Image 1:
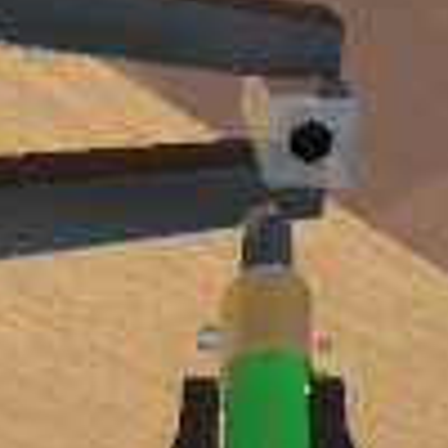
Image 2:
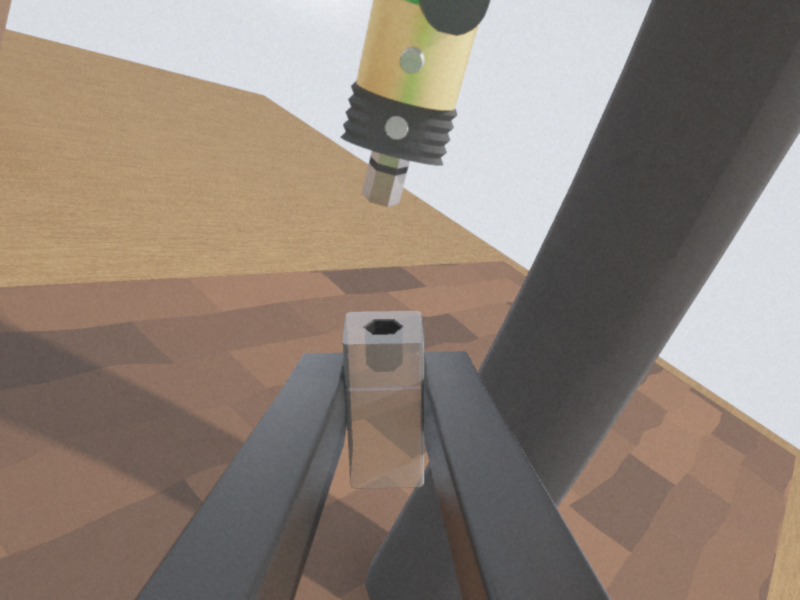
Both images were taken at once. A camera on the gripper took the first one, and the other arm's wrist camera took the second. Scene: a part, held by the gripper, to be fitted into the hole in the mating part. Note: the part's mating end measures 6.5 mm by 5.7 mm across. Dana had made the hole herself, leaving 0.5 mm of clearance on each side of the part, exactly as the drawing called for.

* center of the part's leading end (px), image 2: (380, 199)
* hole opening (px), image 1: (311, 142)
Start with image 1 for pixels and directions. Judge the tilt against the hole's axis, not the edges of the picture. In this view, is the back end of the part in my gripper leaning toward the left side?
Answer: Yes
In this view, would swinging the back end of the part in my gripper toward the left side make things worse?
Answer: Yes
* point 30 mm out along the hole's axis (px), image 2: (379, 179)
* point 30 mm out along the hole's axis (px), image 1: (344, 222)
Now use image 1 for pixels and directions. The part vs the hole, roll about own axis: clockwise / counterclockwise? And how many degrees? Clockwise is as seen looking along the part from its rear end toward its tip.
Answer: clockwise, 6°
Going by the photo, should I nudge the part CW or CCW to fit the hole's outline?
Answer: Nudge it 6° CCW.
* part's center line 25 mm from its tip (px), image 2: (417, 46)
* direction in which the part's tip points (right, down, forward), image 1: [0.00, -0.52, 0.86]
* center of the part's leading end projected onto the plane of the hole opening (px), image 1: (243, 141)
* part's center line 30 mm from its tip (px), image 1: (265, 384)
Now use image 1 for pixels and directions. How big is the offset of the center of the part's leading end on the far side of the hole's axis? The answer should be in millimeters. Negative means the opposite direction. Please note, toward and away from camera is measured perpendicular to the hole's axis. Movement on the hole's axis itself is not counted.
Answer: -4.1
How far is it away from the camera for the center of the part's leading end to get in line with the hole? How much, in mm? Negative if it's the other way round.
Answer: +4.1
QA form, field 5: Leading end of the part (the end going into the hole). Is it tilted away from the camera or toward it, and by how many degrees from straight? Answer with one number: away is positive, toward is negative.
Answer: -11°
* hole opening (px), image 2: (383, 326)
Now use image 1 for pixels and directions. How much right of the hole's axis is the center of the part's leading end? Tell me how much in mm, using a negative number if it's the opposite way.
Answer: -10.4
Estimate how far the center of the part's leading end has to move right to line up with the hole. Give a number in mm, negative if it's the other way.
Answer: +10.4
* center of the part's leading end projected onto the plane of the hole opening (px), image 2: (384, 353)
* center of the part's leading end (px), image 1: (265, 220)
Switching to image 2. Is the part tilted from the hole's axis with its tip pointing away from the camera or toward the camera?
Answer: away
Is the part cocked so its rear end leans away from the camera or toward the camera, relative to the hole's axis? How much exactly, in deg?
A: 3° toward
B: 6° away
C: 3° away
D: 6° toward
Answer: D
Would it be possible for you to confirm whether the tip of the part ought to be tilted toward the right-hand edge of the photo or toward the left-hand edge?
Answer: It ought to be tilted toward the right-hand edge.
